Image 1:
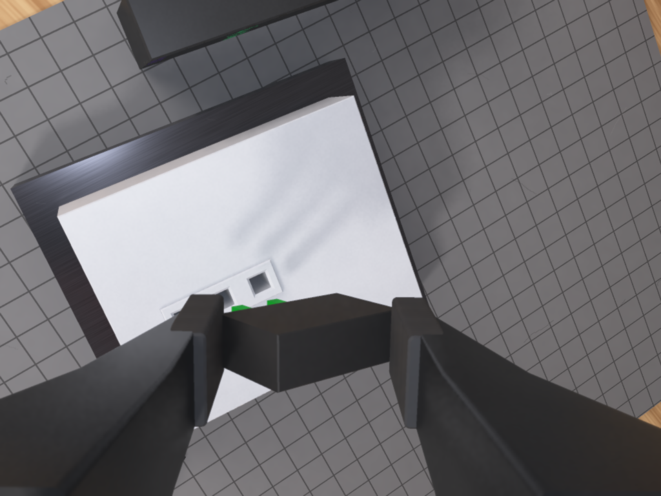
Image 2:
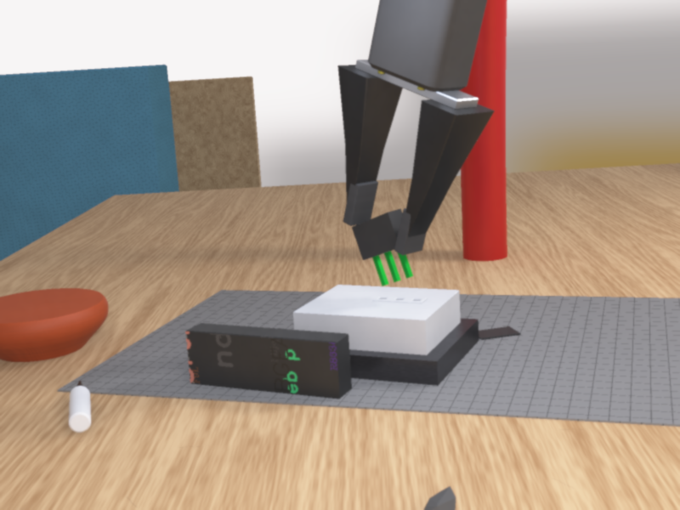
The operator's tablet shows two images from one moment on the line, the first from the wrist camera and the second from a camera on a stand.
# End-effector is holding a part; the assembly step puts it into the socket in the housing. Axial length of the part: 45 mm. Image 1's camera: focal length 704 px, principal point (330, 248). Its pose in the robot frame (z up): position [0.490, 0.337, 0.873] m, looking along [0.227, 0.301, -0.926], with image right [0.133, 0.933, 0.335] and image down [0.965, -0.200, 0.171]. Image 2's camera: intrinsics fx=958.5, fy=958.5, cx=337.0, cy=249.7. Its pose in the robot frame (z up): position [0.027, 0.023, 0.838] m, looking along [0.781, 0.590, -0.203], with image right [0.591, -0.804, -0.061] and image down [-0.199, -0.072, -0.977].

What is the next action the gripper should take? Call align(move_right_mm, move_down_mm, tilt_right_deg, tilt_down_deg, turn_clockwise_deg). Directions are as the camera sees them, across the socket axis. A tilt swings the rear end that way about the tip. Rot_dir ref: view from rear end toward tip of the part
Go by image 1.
align(-1.4, -0.4, -21, 1, -22)
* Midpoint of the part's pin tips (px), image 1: (236, 311)
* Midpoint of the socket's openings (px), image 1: (223, 300)
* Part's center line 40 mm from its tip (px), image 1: (328, 343)
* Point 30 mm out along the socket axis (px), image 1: (246, 329)
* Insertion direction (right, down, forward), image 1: [-0.34, -0.17, 0.93]
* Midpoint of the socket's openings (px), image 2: (399, 298)
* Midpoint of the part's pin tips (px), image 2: (397, 281)
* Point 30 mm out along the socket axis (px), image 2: (397, 255)
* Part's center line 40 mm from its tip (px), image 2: (378, 225)
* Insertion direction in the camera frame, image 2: [0.06, 0.98, 0.20]
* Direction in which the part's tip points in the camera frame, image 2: [0.32, 0.95, -0.04]
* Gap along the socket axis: 1.2 cm
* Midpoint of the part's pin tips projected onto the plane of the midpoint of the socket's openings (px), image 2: (398, 298)
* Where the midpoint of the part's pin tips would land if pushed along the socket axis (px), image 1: (228, 301)
